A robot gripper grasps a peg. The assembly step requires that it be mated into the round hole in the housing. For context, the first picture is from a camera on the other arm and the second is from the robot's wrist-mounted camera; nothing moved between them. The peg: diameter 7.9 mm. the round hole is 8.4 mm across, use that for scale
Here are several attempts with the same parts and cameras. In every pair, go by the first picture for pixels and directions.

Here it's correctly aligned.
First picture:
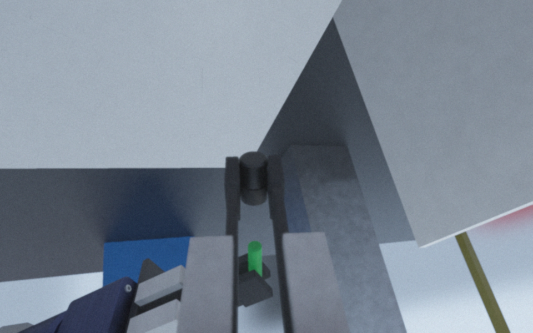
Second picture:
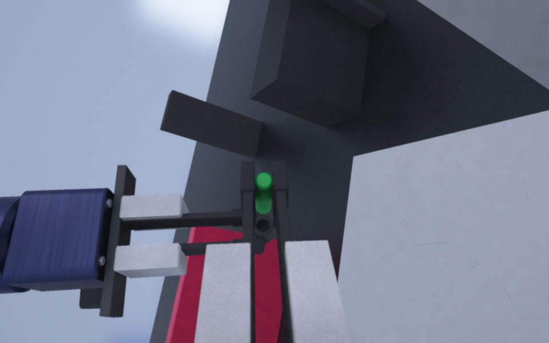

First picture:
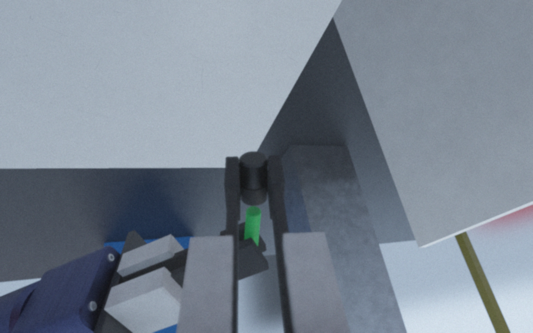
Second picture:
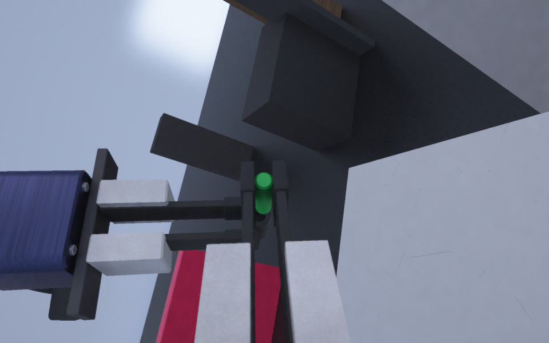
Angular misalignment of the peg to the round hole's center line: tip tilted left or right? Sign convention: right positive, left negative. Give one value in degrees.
4
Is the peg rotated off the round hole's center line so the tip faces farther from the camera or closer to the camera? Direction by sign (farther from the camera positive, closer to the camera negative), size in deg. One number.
2
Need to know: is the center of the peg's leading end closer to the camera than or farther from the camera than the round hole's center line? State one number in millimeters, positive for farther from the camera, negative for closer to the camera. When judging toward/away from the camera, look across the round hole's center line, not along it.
2
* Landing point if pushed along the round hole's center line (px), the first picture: [253, 194]
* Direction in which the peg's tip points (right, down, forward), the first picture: [0.08, -0.84, -0.54]

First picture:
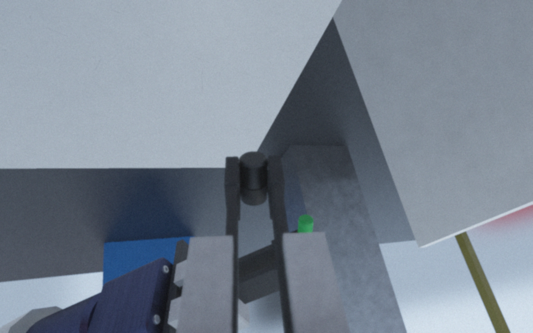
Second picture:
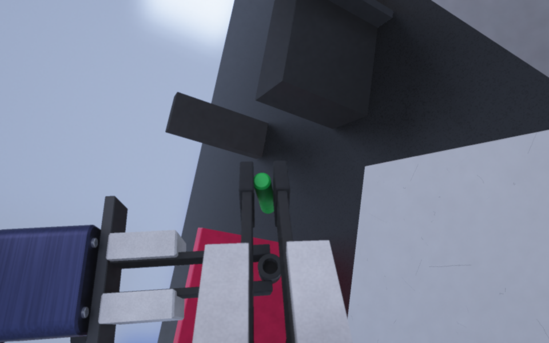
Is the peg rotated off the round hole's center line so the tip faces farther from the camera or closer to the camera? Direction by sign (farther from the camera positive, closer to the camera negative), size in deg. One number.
5
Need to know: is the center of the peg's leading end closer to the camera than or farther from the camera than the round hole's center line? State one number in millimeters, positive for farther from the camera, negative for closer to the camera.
4
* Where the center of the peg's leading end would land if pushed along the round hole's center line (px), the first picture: [308, 194]
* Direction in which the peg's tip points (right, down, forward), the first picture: [0.01, -0.86, -0.50]

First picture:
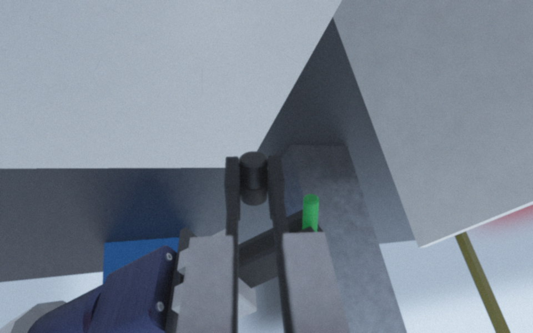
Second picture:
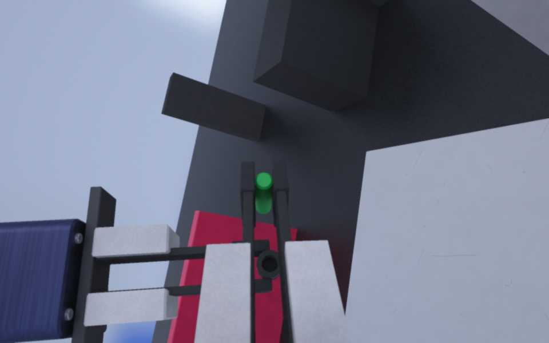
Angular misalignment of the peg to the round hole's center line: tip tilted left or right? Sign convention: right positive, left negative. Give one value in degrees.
-3
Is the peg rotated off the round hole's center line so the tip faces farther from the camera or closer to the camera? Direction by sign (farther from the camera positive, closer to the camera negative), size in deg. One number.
-1
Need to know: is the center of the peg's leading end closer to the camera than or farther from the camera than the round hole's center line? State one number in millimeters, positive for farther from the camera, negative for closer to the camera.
2
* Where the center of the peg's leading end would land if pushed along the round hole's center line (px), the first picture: [311, 197]
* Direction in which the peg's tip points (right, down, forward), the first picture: [-0.04, -0.81, -0.58]

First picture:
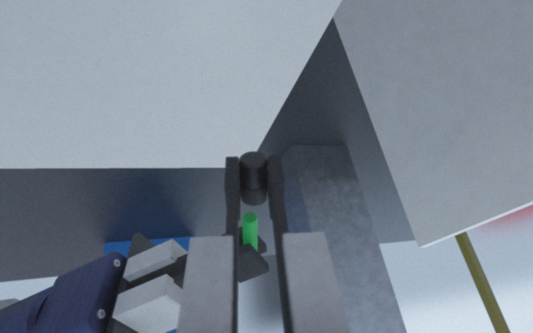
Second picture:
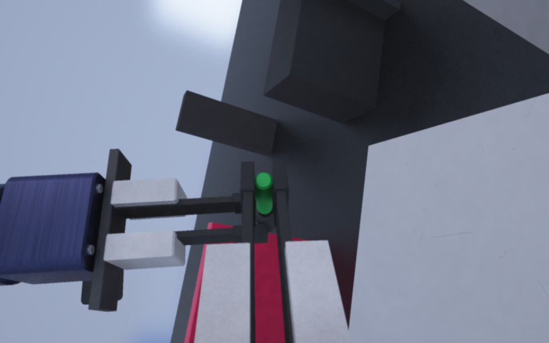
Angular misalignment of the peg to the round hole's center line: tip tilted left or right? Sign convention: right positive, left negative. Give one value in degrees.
0
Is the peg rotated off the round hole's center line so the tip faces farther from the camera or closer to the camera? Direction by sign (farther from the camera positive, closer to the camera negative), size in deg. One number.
-2
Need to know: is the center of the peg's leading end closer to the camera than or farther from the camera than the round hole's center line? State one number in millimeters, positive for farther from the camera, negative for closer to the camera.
0
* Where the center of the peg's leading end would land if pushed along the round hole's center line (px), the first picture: [249, 197]
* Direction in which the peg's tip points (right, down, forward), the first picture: [0.01, -0.80, -0.60]

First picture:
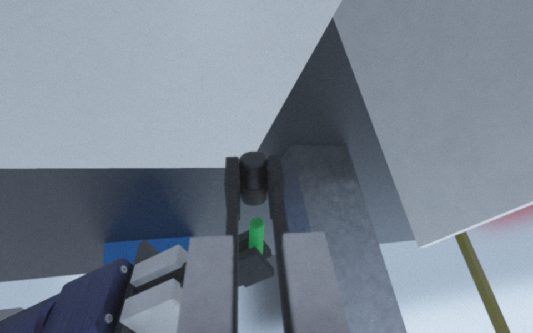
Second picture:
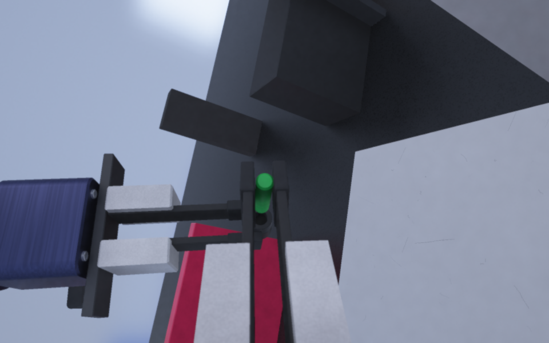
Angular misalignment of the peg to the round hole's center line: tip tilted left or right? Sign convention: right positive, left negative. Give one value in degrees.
2
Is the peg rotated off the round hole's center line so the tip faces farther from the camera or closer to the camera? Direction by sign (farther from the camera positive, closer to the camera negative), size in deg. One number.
-2
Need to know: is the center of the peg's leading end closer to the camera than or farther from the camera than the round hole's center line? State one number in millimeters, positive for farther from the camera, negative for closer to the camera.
1
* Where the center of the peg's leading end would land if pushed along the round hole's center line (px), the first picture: [256, 196]
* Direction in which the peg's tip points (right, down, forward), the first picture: [0.04, -0.80, -0.60]
